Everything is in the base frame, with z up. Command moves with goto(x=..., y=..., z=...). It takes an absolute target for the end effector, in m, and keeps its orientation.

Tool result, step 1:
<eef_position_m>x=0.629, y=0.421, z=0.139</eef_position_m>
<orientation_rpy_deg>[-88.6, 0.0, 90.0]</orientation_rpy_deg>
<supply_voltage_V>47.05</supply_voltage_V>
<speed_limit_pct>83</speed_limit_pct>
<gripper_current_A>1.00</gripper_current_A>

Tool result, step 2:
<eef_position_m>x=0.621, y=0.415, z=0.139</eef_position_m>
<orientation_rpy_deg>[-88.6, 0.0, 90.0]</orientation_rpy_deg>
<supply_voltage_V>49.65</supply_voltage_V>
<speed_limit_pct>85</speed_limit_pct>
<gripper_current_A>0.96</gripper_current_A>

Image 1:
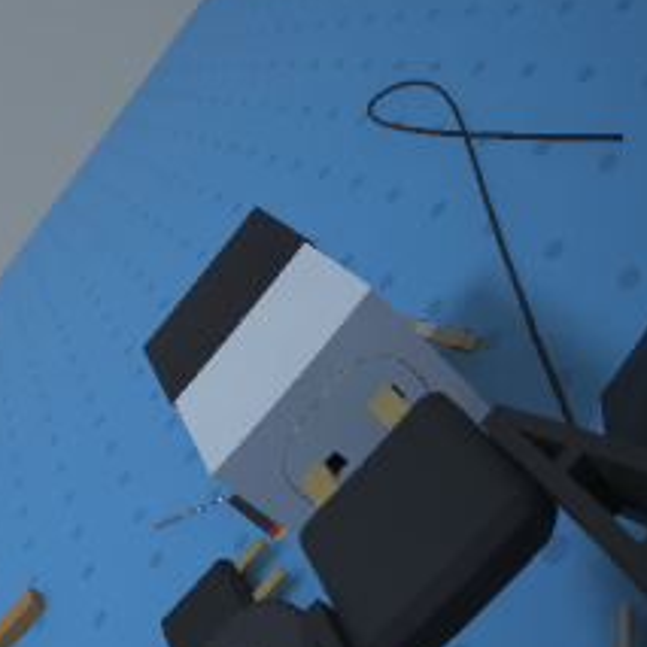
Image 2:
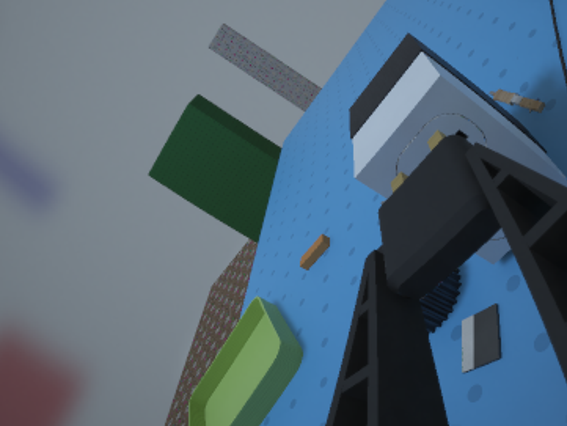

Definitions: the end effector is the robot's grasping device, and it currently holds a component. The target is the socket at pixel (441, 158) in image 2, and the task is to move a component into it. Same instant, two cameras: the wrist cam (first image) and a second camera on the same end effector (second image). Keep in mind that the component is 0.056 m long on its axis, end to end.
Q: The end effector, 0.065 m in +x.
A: goto(x=0.686, y=0.415, z=0.139)
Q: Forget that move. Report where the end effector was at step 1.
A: x=0.629, y=0.421, z=0.139
